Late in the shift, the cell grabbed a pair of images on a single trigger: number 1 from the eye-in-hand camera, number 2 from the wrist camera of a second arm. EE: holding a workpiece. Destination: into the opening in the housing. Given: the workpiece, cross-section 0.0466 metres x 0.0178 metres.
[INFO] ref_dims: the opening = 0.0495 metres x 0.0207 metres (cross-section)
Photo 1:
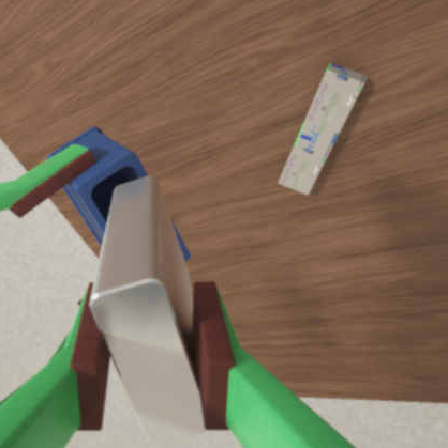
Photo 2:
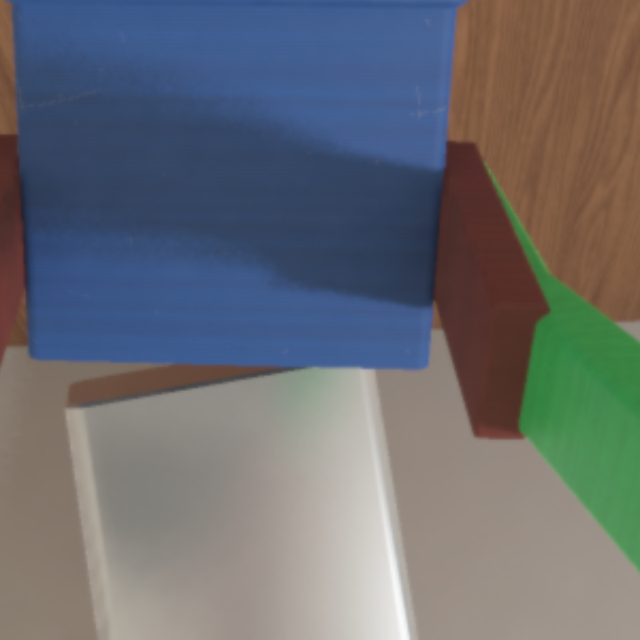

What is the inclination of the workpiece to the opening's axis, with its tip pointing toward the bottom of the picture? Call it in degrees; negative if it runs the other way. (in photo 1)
-1

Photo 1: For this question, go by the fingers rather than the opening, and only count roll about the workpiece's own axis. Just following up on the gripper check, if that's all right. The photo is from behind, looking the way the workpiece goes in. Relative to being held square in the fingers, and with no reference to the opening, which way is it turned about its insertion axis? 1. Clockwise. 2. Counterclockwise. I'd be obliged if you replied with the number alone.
2

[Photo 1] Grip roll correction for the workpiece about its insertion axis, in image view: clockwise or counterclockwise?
clockwise

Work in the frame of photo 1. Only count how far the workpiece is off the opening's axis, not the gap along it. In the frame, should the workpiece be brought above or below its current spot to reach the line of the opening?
Above

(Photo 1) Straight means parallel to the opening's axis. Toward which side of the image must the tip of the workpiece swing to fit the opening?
Left

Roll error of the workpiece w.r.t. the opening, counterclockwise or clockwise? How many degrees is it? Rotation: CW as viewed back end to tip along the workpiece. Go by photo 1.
clockwise, 10°

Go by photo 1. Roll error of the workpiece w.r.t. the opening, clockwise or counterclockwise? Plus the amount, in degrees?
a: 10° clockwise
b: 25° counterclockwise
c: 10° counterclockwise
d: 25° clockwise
a
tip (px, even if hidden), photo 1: (152, 234)
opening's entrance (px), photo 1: (138, 225)
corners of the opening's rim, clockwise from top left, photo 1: (86, 191), (131, 161), (183, 255), (144, 283)
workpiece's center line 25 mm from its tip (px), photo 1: (152, 261)
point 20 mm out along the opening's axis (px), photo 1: (157, 243)
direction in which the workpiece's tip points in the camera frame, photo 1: [0.00, -0.40, 0.92]
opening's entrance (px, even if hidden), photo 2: (227, 317)
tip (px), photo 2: (215, 367)
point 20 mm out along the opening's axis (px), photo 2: (225, 432)
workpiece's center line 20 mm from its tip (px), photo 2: (234, 498)
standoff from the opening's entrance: 9.7 mm
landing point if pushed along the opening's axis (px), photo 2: (215, 311)
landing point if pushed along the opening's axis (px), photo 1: (143, 226)
